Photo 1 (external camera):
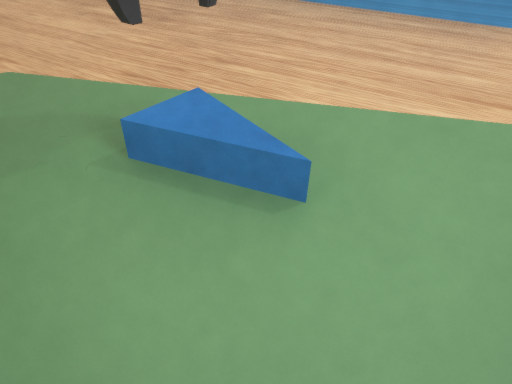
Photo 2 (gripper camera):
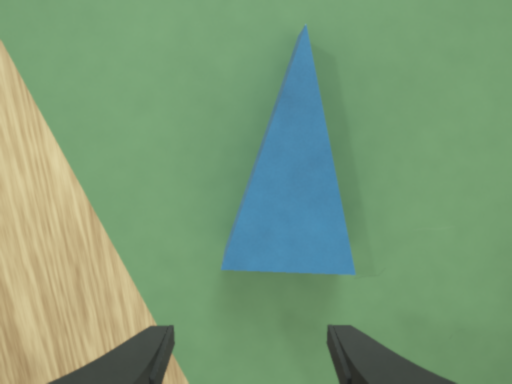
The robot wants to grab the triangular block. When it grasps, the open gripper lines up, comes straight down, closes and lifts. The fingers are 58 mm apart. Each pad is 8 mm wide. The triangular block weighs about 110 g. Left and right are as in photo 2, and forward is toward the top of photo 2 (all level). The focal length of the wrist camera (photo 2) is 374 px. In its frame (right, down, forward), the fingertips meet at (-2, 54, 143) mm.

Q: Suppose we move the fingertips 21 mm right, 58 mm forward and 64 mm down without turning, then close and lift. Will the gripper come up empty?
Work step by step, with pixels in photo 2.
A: Open fingertips: (235, 159) and (347, 159)
Their height above the table: 18 mm
Way in: clear.
The fingers overlap it by 11 mm from their tips.
Width at the pads: 38 mm
Once gripped, the pads press on it about 15° from head-on.
Weight: about 110 g
Center of mass: (290, 190), 17 mm horizontally from the middle of where it's gripped
The pads can hold that.
Answer: No.

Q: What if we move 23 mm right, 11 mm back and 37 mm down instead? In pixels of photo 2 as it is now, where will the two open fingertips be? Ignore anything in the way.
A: (239, 309) and (358, 309)

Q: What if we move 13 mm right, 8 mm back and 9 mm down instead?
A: (212, 337) and (353, 337)

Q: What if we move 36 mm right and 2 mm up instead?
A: (270, 336) and (423, 335)

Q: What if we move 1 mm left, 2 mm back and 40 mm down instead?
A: (189, 289) and (308, 289)
